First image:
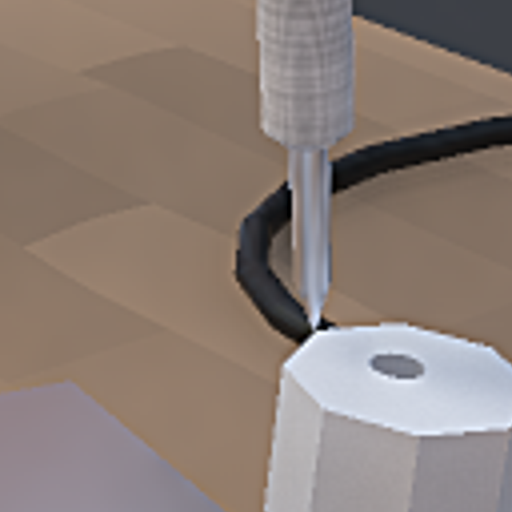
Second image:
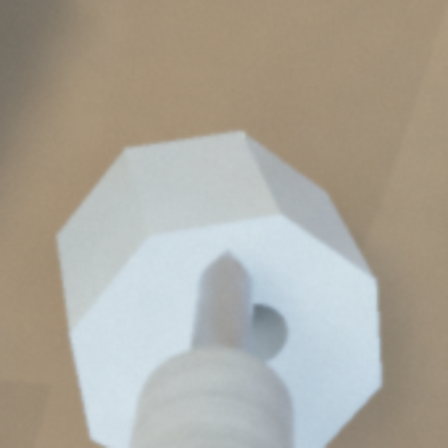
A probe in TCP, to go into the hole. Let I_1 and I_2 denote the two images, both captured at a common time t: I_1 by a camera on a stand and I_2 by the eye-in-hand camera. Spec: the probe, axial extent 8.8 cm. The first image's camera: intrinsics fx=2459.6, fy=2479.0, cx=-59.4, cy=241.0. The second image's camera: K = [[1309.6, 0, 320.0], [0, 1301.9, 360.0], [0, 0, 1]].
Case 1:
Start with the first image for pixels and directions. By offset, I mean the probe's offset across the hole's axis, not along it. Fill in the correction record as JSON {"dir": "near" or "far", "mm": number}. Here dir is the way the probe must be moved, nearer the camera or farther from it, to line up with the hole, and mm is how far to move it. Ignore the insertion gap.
{"dir": "near", "mm": 2}
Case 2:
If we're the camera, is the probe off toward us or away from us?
away from us
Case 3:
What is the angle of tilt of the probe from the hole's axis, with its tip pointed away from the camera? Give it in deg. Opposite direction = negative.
+9
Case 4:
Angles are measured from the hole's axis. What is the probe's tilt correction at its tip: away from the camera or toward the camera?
The tip needs 9° toward the camera.
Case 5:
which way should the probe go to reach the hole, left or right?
right
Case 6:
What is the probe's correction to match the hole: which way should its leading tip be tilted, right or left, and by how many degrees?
Left, 8 degrees
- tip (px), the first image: (314, 326)
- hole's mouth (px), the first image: (397, 366)
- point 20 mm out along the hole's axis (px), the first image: (416, 239)
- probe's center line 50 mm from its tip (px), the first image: (305, 16)
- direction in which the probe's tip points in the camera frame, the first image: [0.10, 0.86, 0.51]
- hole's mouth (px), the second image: (252, 335)
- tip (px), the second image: (228, 252)
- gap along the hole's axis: 4 mm
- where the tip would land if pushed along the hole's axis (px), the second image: (222, 237)
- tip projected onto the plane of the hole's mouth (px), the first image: (311, 348)
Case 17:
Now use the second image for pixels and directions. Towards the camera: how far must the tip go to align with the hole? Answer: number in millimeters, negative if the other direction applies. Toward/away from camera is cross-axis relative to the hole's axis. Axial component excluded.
-13
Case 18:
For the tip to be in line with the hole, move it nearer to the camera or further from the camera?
further
